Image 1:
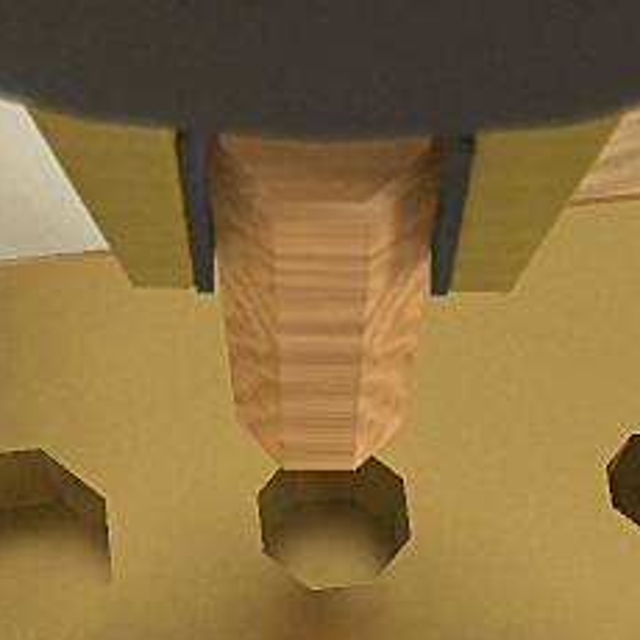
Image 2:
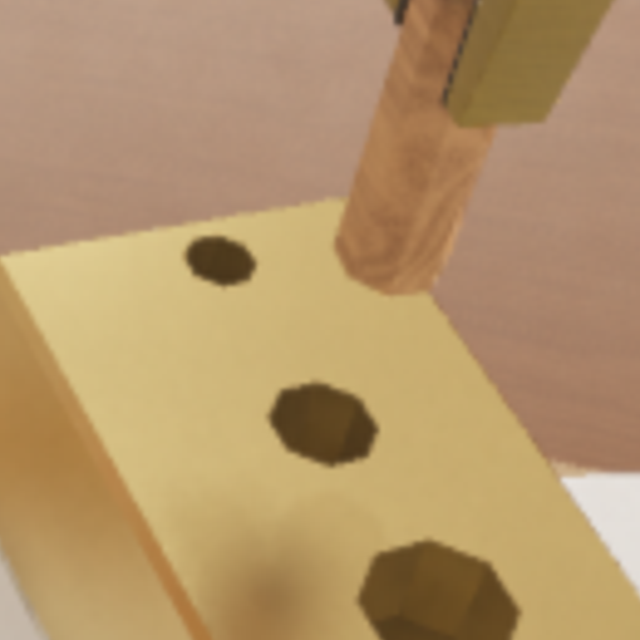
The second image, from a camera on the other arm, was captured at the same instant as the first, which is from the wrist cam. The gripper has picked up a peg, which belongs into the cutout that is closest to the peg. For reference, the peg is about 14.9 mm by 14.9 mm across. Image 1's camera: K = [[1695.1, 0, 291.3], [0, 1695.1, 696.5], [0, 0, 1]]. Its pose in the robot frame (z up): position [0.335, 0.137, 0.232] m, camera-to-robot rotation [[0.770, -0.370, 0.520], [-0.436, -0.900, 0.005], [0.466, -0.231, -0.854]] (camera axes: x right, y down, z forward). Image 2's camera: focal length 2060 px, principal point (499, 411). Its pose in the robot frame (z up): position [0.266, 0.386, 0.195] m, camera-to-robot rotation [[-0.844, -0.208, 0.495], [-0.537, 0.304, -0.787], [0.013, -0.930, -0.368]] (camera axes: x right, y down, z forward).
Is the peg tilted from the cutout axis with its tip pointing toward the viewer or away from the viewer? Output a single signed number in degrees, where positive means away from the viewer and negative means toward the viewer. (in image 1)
0
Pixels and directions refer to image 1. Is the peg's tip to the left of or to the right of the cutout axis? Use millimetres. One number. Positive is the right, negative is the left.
-2
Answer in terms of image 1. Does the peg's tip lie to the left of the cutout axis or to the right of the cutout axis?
Left
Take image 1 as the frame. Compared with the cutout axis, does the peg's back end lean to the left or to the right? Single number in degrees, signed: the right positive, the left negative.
0
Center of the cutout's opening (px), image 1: (333, 515)
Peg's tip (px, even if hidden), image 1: (320, 395)
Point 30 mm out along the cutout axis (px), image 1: (338, 416)
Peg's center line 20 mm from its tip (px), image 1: (321, 299)
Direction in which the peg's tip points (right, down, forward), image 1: [0.01, 0.20, 0.98]
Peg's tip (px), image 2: (387, 262)
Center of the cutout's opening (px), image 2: (323, 423)
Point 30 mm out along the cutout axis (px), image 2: (371, 283)
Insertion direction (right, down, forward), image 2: [-0.29, 0.67, 0.69]
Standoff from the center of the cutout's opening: 36 mm
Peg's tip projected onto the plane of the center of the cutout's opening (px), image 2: (328, 431)
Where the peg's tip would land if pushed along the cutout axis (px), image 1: (318, 517)
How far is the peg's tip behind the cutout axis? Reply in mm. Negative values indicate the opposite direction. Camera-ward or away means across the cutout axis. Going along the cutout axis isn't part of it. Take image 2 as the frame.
-1
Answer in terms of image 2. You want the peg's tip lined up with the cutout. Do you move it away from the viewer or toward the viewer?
Away
